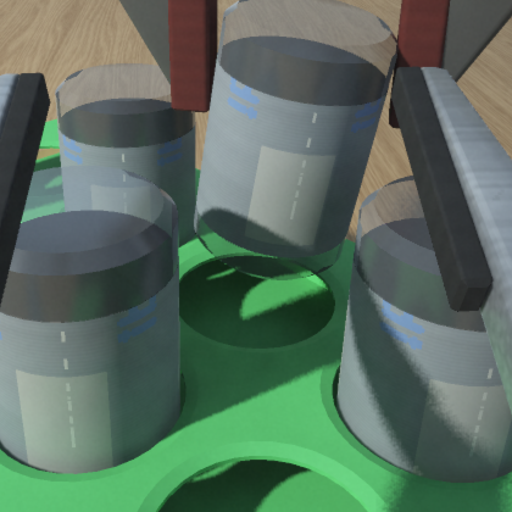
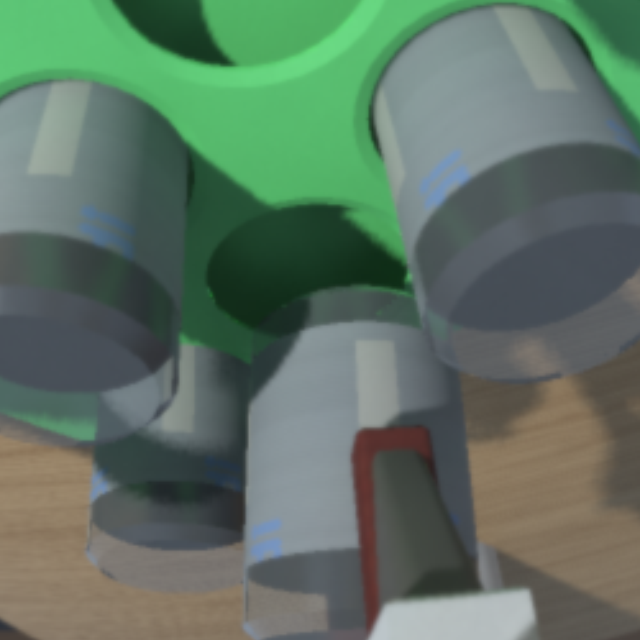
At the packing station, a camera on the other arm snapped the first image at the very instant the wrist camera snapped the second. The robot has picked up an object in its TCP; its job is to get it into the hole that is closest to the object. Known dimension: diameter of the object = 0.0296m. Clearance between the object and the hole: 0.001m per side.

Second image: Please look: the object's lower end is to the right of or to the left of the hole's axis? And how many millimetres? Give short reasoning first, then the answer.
Leading end at [352, 332], hole at [309, 281]
Gap along the axis ≈ 9.2 mm
Pushed straight in, it lands at [345, 285]
Its miss has a component of 35.6 px to the right
Scale that way ≈ 6.49 px/mm
Offset = 35.6 / 6.49 = 5.5 mm
=> right, 5.5 mm
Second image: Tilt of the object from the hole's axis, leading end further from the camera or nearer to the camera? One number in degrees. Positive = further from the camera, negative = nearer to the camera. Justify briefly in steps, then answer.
Leading end at [352, 332]
30 mm back along its center line: [360, 528]
If it were straight, that would be at [379, 517]
The difference has a component of 10.8 px further from the camera
At about 2.92 px/mm, that's 10.8 / 2.92 = 3.7 mm
Its rear end leans asin(3.7 / 30) = 7° that way, so its leading end points nearer to the camera
=> -7
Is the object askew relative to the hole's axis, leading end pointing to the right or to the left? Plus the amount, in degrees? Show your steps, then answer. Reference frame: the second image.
Leading end at [352, 332]
30 mm back along its center line: [360, 528]
If it were straight, that would be at [379, 517]
The difference has a component of 20.0 px to the left
At about 7.88 px/mm, that's 20.0 / 7.88 = 2.5 mm
Its rear end leans asin(2.5 / 30) = 5° that way, so its leading end points to the right
=> right, 5°
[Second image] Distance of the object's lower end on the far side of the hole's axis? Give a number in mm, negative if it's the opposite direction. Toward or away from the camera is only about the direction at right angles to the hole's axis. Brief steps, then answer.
The second image: leading end at [352, 332], hole at [309, 281]
The first image: leading end at [266, 237], hole at [254, 292]
Let g be the gap along the axis, d the offset away from the second image's camera, and s the offset to the right in the second image
s ≈ 5.5 mm
In the second image it looks 8.2 mm out along the axis: 0.76 g + 0.65 d - 0.02 s = 8.2
In the first image it looks 2.0 mm across the axis (right is positive): 1.0 d - 0.02 s = 2.0
Solving: g = 9.1 mm, d = 2.1 mm
=> 2.1
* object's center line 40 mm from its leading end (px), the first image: [307, 47]
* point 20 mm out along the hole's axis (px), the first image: [258, 202]
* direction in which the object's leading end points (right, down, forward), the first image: [-0.14, 0.85, 0.50]
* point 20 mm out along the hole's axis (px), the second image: [321, 390]
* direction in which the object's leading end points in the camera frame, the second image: [0.01, -0.72, 0.70]
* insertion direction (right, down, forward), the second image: [-0.06, -0.62, 0.78]
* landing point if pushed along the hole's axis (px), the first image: [264, 276]
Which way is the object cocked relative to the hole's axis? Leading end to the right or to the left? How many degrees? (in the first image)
left, 7°
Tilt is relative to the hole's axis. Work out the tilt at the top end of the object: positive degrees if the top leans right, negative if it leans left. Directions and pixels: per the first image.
+7°
